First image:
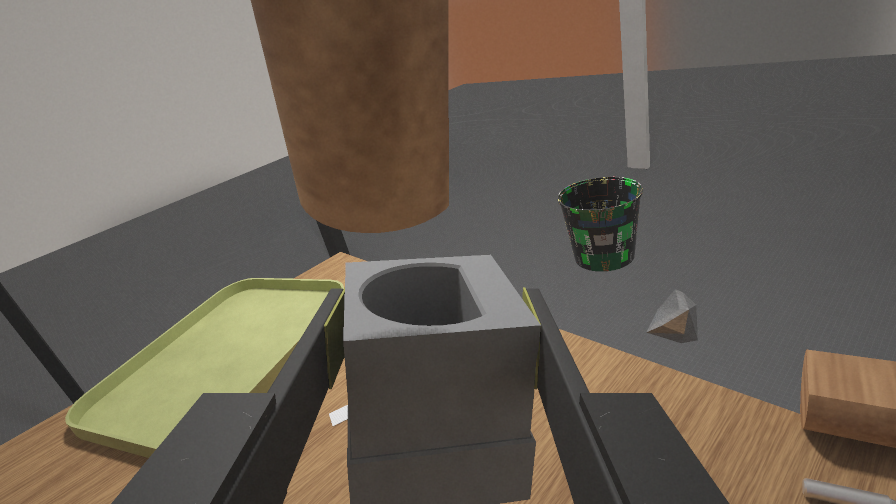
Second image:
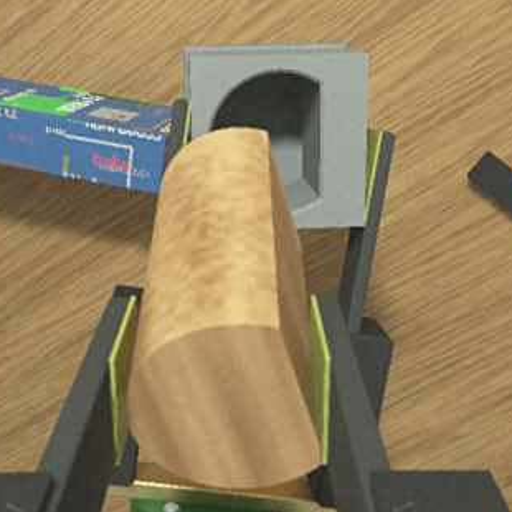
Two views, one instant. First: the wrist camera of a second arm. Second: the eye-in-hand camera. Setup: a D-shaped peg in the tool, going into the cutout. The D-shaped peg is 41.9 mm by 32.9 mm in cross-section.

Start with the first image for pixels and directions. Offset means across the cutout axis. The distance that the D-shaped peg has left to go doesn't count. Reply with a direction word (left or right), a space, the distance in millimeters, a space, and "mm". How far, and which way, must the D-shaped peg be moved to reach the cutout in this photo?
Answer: right 14 mm

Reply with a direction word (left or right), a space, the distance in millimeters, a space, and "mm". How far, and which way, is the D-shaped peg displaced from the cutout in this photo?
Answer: left 14 mm

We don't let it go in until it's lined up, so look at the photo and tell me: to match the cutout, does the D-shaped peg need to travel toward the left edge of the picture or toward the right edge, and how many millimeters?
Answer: Toward the right edge, 14 mm

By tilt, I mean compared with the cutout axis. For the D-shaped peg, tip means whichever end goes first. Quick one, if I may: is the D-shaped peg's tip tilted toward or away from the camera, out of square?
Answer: Away

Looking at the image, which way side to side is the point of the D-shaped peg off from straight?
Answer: Right

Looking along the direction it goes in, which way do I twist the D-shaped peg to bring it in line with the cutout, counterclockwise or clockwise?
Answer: Twist it 16° clockwise.

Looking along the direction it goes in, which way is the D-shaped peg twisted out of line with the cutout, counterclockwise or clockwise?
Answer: It's twisted 16° counterclockwise out of line.

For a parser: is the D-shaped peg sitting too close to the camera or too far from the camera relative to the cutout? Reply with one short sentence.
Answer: It is too close to the camera.
